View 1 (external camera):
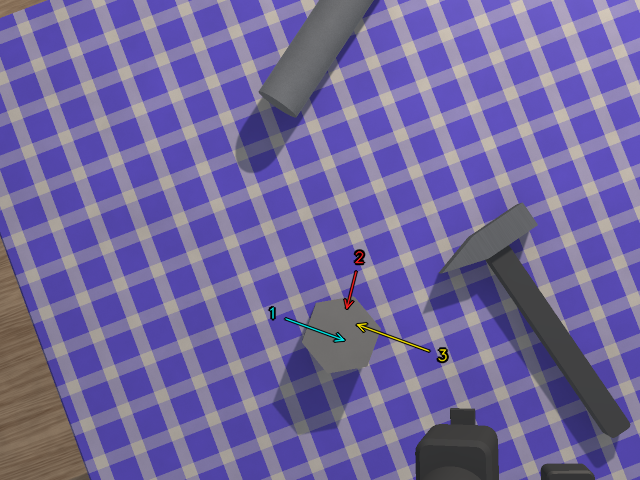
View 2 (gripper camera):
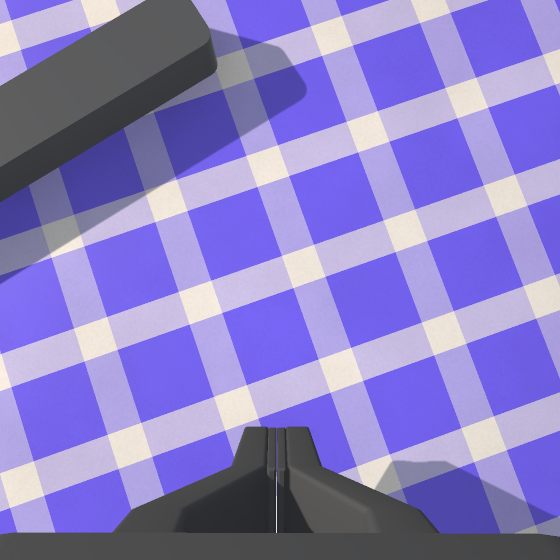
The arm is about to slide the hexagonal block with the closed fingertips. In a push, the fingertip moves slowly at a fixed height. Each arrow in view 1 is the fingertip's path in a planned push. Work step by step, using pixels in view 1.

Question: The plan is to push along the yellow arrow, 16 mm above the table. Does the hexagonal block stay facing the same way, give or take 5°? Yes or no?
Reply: Center of mass: (340, 333)
Path: (429, 351) to (357, 324)
Looking along the push, its line passes 12 mm right of the center of mass.
Pushing on the right turns it counterclockwise.
Answer: No
